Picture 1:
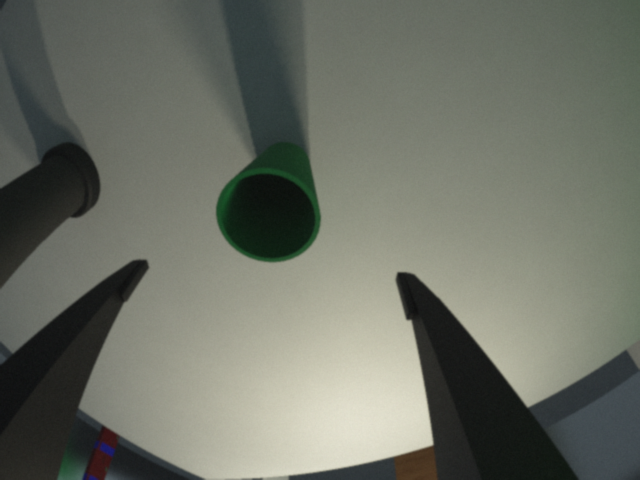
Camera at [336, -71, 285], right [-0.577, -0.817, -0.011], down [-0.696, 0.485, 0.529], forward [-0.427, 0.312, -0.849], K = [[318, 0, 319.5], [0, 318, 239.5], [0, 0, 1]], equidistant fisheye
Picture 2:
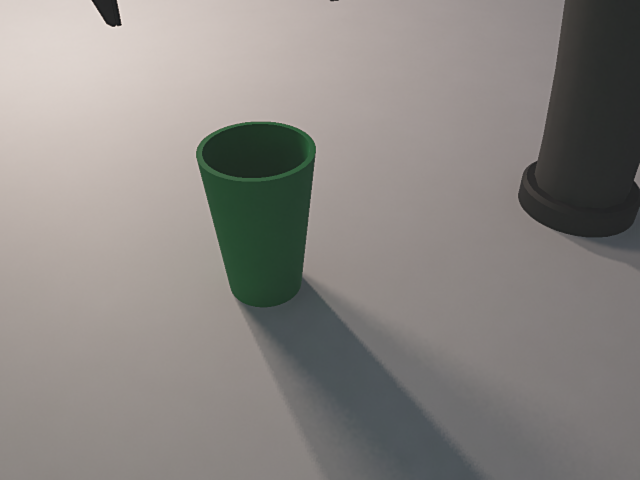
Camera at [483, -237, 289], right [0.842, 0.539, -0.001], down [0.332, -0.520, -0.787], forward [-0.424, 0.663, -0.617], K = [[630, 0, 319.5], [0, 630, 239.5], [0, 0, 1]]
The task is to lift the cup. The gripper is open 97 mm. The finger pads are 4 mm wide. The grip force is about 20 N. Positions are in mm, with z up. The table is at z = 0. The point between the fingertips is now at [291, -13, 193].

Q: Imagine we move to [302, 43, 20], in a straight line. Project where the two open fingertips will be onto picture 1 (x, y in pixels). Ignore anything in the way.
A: [191, 171] and [294, 172]

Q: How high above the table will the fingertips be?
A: 20 mm

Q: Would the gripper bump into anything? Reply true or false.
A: true

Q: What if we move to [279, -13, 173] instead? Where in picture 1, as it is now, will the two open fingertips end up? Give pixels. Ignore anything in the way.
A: [185, 254] and [399, 263]

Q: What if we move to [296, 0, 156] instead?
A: [159, 225] and [351, 233]

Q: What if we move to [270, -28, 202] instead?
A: [201, 297] and [457, 306]
